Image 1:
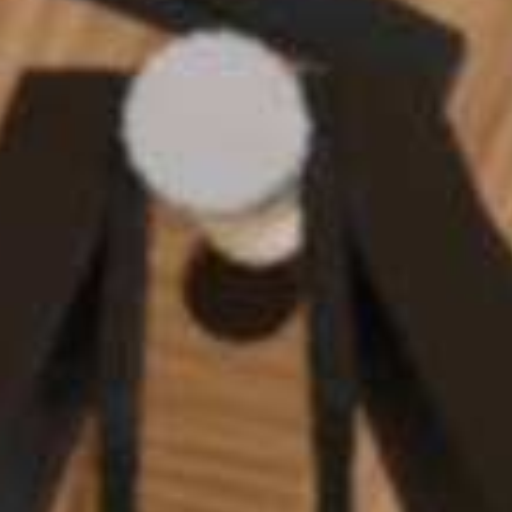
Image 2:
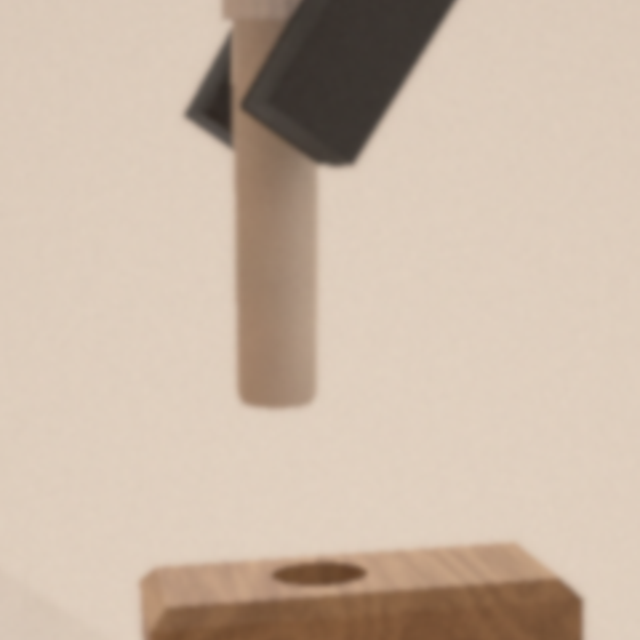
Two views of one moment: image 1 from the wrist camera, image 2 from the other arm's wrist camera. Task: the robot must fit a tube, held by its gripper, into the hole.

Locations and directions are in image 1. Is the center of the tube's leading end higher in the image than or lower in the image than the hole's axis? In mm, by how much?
Higher, 3.6 mm
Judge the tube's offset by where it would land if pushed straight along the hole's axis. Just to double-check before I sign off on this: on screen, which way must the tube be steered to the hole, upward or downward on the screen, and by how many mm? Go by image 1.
Downward, 3.6 mm
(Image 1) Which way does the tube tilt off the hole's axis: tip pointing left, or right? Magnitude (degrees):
Right, 4°
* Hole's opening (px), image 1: (242, 280)
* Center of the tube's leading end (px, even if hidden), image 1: (257, 206)
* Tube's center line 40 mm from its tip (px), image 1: (218, 129)
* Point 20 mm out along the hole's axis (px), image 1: (244, 255)
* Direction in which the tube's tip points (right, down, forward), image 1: [0.07, 0.25, 0.97]
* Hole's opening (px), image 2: (319, 573)
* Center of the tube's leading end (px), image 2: (277, 401)
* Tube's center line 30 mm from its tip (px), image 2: (275, 88)
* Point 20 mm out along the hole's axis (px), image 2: (314, 379)
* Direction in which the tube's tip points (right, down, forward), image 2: [-0.01, 0.96, 0.28]
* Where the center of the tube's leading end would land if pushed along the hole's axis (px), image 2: (283, 575)
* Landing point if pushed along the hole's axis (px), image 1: (254, 233)
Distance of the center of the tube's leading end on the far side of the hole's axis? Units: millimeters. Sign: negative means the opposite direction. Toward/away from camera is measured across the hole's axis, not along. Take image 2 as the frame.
-0.3
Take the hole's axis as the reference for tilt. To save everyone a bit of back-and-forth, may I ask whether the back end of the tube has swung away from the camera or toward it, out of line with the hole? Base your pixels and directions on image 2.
Toward
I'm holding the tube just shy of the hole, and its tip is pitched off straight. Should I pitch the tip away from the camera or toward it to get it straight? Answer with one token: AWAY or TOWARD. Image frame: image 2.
TOWARD
